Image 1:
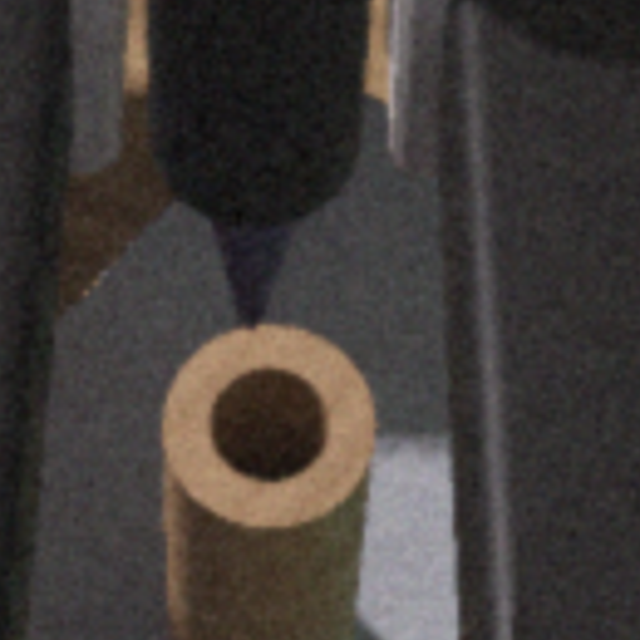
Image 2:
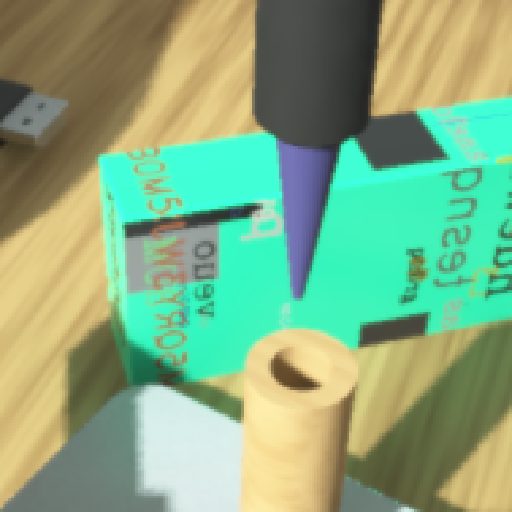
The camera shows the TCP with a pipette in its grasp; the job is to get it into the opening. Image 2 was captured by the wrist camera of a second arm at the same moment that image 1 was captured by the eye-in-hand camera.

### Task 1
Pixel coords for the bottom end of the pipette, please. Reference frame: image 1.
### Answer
(250, 318)

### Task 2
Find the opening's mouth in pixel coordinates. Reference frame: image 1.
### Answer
(269, 424)

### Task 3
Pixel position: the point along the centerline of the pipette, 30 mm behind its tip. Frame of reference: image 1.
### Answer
(257, 63)

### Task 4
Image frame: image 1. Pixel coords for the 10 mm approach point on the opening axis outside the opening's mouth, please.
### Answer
(271, 355)

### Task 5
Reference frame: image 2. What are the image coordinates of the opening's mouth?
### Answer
(301, 368)

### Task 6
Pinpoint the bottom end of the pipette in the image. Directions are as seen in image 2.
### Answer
(297, 295)

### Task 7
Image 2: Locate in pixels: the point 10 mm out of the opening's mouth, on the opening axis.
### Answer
(306, 302)

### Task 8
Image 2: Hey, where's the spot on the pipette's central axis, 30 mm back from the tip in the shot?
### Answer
(316, 42)

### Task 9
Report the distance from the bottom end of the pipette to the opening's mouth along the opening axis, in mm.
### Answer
12.2 mm

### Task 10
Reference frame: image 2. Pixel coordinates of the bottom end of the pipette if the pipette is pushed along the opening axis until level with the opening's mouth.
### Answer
(291, 376)

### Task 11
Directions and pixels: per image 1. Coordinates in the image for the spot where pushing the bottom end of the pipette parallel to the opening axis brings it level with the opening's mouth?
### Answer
(248, 403)

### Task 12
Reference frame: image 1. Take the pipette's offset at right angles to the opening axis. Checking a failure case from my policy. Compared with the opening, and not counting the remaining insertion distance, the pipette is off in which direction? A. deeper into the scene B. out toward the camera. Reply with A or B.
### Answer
A

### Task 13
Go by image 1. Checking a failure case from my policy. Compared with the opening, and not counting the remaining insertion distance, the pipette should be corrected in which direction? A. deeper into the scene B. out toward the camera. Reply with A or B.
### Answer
B
